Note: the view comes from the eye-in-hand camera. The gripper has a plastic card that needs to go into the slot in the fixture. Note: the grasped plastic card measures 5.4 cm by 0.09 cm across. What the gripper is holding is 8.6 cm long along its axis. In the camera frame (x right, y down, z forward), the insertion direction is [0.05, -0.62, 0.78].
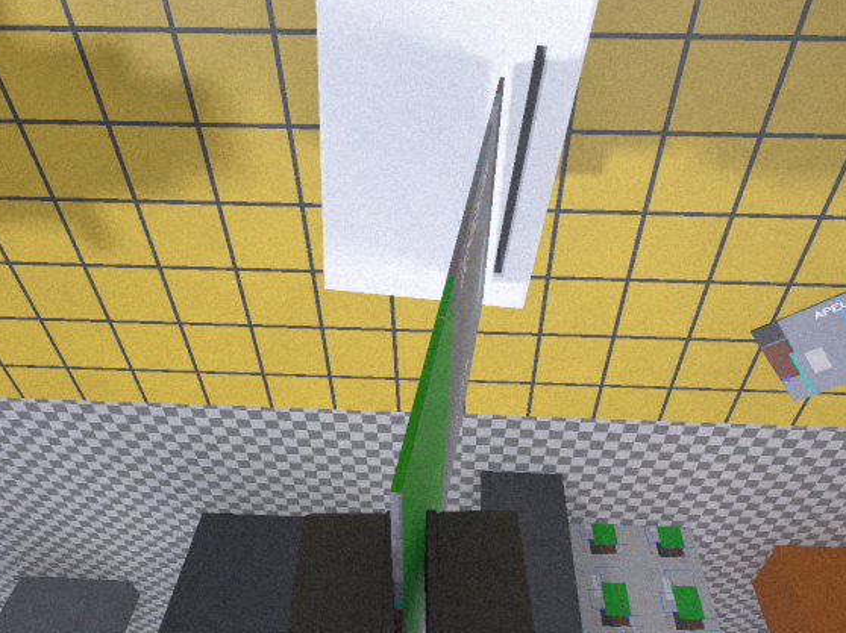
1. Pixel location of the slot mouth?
(516, 175)

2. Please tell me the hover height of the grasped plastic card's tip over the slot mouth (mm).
6.6 mm

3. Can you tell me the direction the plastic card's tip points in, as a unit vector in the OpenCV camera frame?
[0.17, -0.60, 0.78]

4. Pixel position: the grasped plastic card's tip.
(490, 202)

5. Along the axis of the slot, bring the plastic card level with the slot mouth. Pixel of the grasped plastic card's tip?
(489, 186)

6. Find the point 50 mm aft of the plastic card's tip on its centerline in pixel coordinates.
(454, 379)

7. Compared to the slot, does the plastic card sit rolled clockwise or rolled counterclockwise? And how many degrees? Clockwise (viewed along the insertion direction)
Counterclockwise, 4°

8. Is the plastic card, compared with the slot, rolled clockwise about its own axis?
No

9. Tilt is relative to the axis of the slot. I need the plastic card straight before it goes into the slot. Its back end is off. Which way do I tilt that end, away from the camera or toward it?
Away from the camera.

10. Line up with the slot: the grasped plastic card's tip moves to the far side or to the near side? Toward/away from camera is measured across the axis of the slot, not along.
Near side

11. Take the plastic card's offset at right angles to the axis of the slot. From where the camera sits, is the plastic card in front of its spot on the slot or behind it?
behind

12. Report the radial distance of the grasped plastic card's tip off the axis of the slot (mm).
6.4 mm
